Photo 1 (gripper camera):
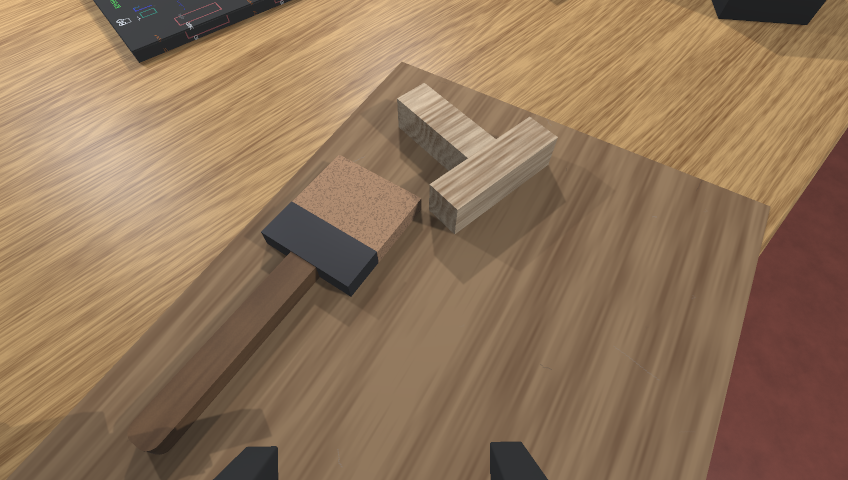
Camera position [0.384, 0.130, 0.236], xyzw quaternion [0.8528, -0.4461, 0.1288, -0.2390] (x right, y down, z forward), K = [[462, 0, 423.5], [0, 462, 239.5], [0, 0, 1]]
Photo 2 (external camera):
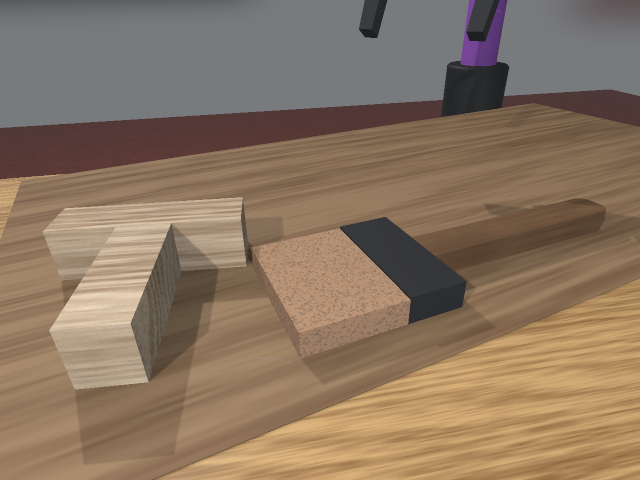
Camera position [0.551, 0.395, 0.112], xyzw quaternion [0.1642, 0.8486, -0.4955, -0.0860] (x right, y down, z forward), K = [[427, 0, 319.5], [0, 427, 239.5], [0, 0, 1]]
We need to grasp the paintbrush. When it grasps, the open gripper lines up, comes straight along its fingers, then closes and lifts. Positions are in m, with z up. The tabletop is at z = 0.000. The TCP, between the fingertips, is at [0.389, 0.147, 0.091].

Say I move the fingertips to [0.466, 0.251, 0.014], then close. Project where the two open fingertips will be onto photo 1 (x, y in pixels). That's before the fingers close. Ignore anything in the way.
[274, 239] and [381, 238]

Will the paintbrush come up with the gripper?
No.
